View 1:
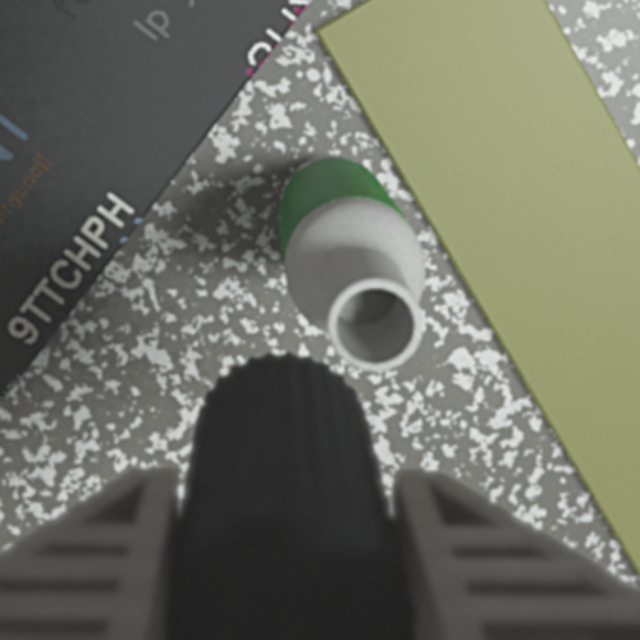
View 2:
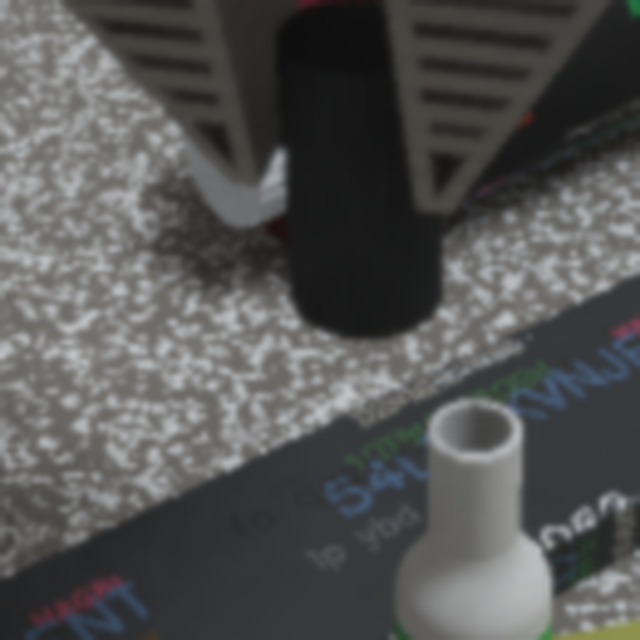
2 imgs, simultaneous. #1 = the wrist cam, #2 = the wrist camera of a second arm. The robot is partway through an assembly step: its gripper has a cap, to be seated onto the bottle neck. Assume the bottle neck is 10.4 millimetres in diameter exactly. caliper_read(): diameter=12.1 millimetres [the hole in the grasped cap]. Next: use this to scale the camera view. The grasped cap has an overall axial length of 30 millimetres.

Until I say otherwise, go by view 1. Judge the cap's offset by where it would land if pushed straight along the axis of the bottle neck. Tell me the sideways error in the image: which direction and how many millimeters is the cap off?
Left, 11.2 mm
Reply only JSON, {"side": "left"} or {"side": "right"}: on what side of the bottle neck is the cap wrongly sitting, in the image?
{"side": "left"}
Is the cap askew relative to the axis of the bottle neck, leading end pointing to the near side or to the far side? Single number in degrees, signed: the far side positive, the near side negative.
+0.5
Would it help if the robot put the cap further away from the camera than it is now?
No
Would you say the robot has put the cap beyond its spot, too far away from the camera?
Yes
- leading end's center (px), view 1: (281, 436)
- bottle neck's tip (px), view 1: (375, 326)
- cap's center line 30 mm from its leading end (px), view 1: (289, 628)
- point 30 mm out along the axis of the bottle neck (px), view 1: (416, 438)
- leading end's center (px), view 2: (367, 295)
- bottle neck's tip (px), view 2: (475, 428)
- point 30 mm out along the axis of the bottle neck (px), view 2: (477, 201)
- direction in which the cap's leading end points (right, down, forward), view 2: [0.04, 0.79, 0.61]
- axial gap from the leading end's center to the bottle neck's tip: 19.4 mm
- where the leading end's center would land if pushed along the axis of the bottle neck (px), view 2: (372, 438)
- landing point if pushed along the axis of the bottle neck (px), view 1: (278, 364)
